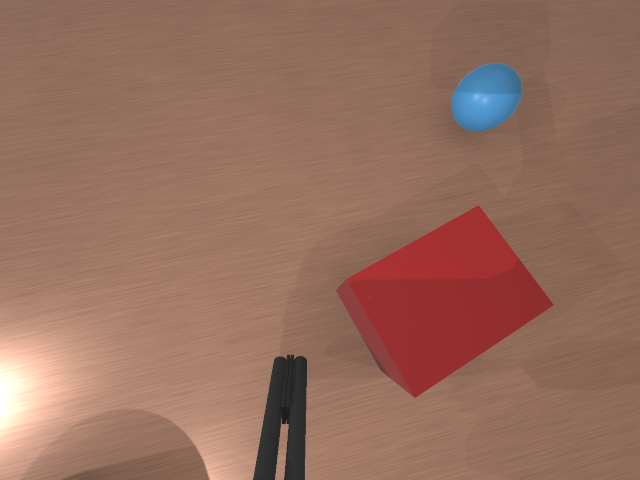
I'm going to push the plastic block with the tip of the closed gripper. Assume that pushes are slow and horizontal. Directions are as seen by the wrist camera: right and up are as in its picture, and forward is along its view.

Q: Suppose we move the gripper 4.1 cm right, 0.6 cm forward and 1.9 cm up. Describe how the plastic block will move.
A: It slides along with almost no turn.
